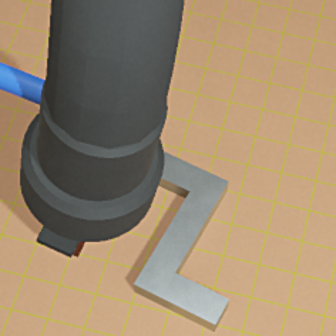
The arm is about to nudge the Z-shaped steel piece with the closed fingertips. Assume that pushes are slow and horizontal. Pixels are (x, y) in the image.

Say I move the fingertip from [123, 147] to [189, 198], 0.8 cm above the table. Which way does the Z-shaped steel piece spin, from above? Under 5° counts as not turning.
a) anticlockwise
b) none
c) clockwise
c
